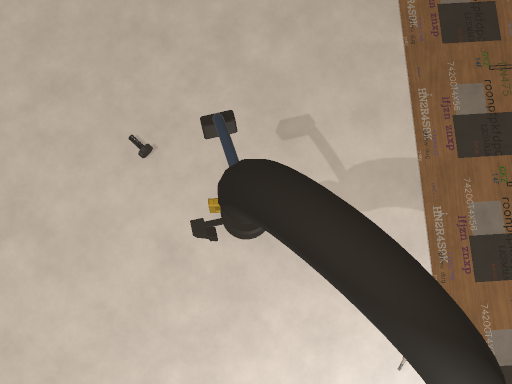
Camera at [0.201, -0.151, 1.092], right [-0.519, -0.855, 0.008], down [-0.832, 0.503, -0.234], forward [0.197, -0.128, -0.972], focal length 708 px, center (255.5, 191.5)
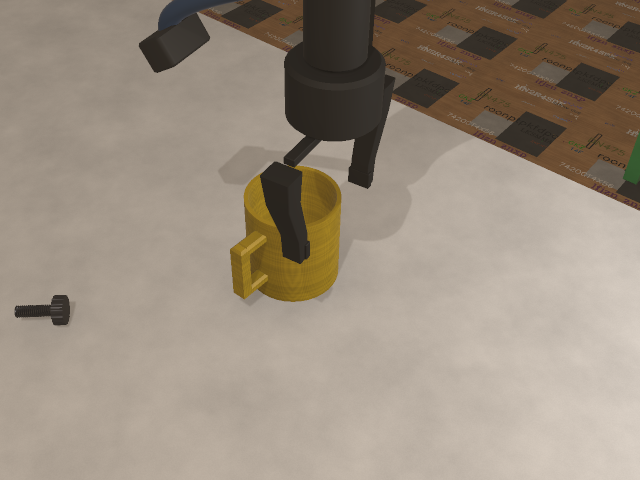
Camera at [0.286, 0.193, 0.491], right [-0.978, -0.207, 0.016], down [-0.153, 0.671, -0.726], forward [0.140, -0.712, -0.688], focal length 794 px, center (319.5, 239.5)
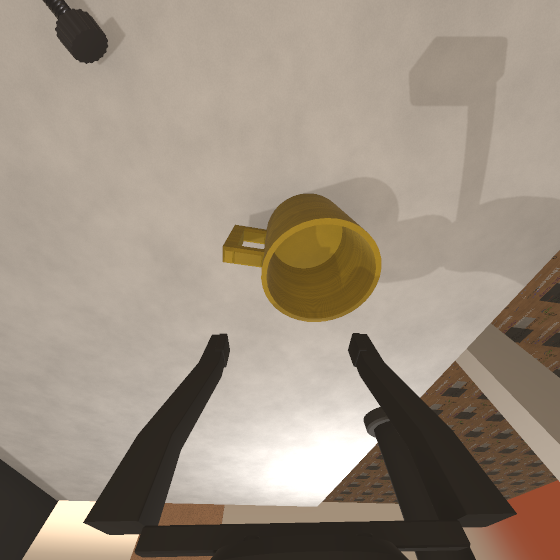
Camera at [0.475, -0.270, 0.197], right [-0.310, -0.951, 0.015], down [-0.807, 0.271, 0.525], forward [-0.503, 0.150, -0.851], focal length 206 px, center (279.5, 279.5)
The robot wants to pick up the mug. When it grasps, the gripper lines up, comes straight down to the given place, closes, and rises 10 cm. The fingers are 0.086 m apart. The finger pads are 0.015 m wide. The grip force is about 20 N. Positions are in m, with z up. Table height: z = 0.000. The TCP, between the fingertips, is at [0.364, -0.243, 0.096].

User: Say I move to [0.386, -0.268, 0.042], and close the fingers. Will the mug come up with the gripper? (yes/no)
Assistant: yes
